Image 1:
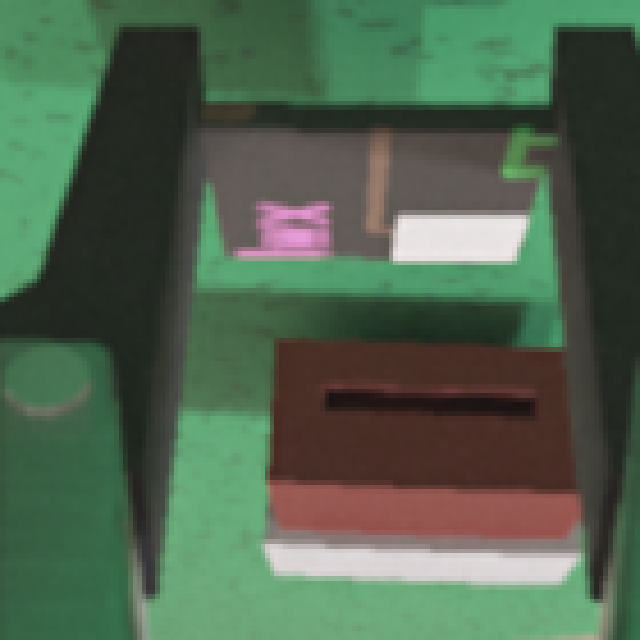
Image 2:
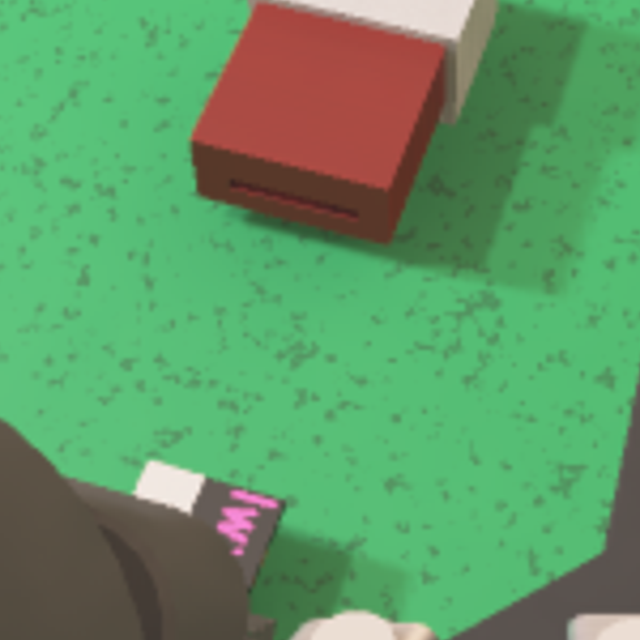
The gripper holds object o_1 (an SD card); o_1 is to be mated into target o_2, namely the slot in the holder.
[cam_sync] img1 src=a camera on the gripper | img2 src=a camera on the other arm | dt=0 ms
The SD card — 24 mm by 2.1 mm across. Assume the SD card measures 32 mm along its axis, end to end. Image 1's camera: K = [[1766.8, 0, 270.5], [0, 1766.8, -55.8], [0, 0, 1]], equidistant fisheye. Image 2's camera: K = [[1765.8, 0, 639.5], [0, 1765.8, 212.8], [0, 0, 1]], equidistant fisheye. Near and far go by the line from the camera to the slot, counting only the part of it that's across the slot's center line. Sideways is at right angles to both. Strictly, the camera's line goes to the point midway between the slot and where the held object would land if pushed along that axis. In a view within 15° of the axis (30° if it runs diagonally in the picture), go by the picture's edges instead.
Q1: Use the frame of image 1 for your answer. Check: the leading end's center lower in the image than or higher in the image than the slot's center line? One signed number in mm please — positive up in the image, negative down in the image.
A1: -0.1
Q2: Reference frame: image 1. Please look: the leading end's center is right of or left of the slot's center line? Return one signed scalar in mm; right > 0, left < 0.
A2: -7.0
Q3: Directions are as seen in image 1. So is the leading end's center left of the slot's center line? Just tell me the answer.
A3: Yes
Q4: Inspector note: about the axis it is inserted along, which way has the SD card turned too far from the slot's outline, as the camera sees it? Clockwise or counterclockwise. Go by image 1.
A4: counterclockwise
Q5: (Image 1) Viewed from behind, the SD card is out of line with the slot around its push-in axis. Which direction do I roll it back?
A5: Clockwise
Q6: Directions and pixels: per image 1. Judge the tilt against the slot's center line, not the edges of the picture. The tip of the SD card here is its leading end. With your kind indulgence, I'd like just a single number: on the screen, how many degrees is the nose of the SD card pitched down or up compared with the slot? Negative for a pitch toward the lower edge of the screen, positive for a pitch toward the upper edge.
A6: +2°
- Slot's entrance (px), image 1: (431, 401)
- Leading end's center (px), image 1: (369, 248)
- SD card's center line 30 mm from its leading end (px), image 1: (378, 126)
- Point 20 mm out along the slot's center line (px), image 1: (437, 358)
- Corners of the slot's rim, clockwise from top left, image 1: (324, 386), (538, 394), (537, 415), (323, 407)
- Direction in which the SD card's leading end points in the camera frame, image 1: [0.03, 0.43, 0.90]
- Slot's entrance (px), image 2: (292, 199)
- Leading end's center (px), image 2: (217, 482)
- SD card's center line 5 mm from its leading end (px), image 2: (206, 507)
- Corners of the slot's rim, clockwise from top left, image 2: (229, 179), (356, 212), (357, 220), (230, 187)
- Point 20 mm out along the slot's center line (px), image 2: (254, 288)
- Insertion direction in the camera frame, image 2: [0.22, -0.77, 0.59]
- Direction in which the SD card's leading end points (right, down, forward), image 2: [0.24, -0.74, 0.62]
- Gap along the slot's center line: 57.6 mm
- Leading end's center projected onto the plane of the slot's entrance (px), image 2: (329, 207)
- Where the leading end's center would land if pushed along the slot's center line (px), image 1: (370, 403)
